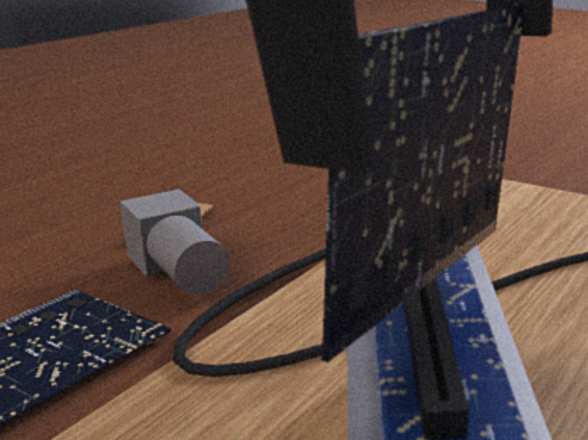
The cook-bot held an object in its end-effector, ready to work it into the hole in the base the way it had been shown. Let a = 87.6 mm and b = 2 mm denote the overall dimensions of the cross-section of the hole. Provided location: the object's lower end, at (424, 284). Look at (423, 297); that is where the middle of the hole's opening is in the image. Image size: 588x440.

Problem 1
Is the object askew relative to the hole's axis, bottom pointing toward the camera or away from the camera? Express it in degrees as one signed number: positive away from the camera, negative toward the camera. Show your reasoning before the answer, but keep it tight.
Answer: If it were straight, the object would be seen about 62° from end-on
It's seen about 63° from end-on
Its upper end leans 63 - 62 = 1° away from the camera, so its bottom points toward the camera
So: -1
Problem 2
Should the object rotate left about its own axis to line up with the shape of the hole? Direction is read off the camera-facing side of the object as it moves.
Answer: No
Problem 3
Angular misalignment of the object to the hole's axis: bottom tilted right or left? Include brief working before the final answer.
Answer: Bottom at (424, 284)
50 mm back along its center line: (442, 88)
If it were straight, that would be at (429, 87)
The difference has a component of 13.3 px right
At about 4.43 px/mm, that's 13.3 / 4.43 = 3.0 mm
Its upper end leans asin(3.0 / 50) = 3° that way, so its bottom points left
So: Left
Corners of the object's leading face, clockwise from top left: (327, 356), (487, 231), (492, 233), (333, 359)
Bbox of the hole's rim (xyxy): [407, 230, 448, 396]
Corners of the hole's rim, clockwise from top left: (407, 231), (413, 230), (448, 395), (439, 396)
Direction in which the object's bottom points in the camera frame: [-0.08, 0.91, 0.39]
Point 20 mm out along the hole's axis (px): (425, 225)
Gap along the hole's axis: 3.8 mm
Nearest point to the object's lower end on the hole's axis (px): (424, 284)
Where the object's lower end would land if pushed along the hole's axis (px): (424, 297)
